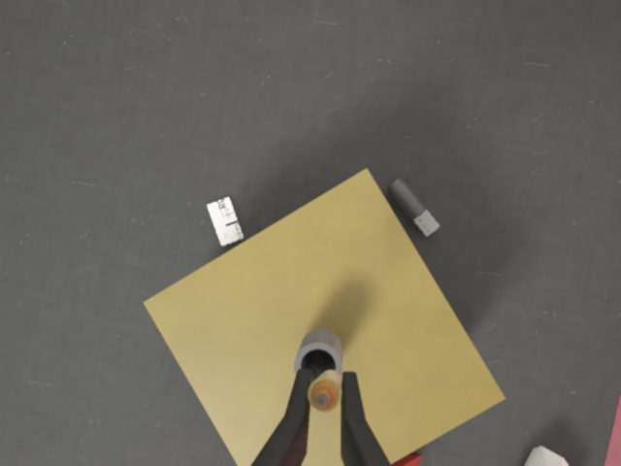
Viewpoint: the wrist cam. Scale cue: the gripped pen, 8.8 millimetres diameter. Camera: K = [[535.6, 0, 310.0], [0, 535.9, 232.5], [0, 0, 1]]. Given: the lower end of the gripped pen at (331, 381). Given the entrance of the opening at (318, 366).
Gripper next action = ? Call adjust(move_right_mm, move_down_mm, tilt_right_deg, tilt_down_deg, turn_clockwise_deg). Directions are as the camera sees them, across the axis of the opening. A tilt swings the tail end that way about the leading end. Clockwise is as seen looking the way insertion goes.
adjust(-6.2, 2.0, 1, 12, 0)
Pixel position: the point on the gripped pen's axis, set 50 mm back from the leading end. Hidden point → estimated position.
(326, 390)
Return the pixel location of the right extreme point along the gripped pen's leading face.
(339, 381)
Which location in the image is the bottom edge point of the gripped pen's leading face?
(331, 390)
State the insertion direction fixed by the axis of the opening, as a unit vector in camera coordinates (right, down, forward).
[0.05, 0.01, 1.00]
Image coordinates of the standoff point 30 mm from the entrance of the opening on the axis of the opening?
(315, 385)
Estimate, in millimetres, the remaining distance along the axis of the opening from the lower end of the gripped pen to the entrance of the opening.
Can't tell exactly when looking along the axis: roughly 22 to 47 mm. A look from the side would help.
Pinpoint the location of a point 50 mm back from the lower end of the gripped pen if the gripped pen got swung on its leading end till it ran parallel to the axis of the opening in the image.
(328, 427)
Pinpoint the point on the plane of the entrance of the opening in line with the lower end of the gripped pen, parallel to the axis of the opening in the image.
(332, 362)
